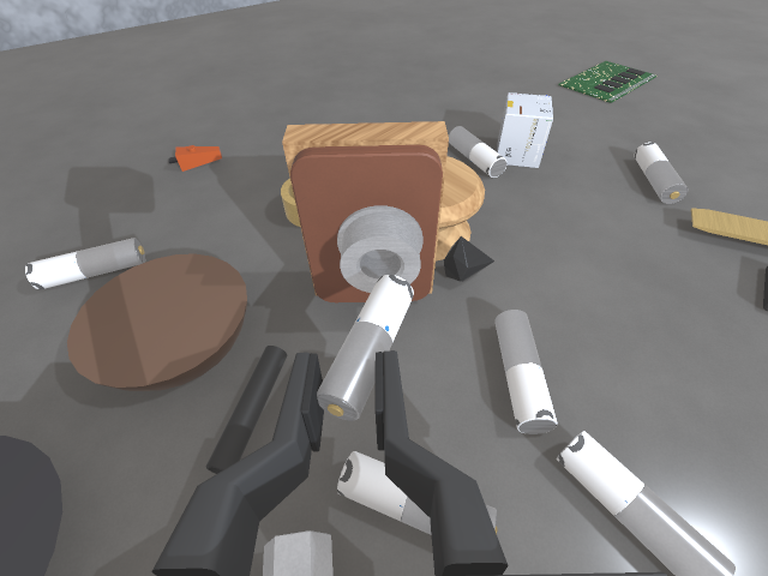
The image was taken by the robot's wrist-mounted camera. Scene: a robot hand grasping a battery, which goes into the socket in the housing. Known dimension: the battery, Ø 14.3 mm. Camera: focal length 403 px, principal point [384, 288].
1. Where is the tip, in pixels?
[395, 288]
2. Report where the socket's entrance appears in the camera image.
[380, 267]
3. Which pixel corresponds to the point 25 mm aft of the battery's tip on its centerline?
[369, 341]
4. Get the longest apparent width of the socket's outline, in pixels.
41
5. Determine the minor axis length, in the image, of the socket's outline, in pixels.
29
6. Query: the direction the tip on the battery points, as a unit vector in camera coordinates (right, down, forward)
[0.36, -0.69, 0.63]
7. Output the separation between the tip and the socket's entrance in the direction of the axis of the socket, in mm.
11.6
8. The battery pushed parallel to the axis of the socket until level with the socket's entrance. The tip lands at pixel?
[394, 265]
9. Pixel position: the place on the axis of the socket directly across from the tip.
[380, 289]
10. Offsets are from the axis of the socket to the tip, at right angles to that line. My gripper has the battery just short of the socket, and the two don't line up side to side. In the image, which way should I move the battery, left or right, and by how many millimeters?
Left, 5.5 mm
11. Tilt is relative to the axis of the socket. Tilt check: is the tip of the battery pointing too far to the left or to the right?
right
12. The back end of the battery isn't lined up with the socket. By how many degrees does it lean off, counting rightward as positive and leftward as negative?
-22°
